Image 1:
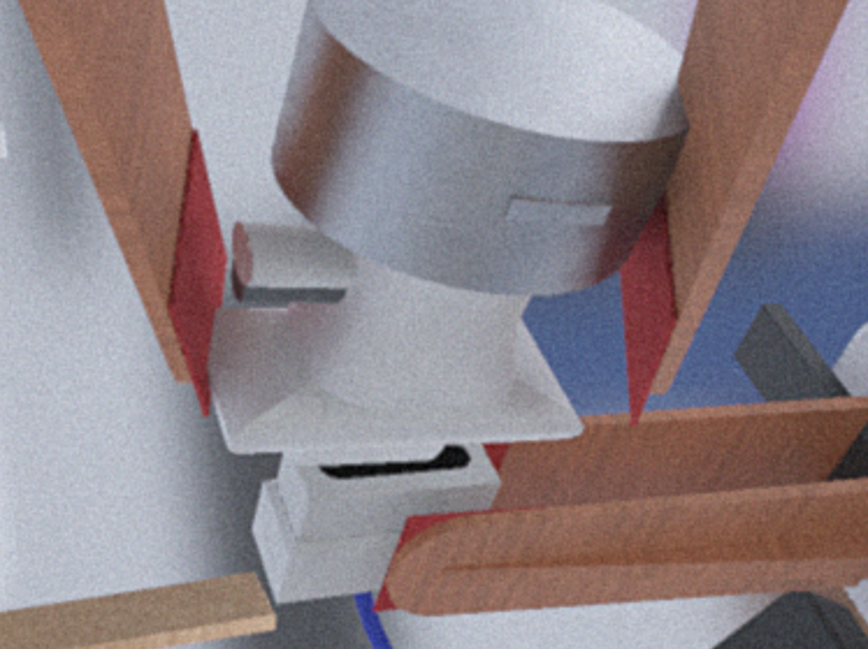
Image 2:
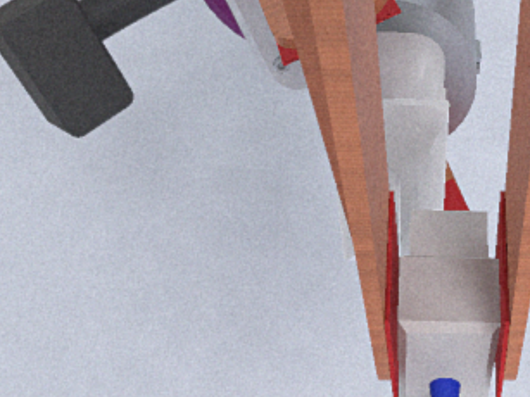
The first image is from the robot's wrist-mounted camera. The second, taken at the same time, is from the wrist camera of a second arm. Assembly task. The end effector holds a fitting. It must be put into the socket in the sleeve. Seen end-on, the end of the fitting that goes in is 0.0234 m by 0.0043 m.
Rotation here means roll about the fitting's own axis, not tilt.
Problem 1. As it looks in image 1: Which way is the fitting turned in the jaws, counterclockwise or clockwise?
Counterclockwise

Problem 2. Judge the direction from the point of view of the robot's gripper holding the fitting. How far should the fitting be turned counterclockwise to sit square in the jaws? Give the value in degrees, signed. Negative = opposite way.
-21

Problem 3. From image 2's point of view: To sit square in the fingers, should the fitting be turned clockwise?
No
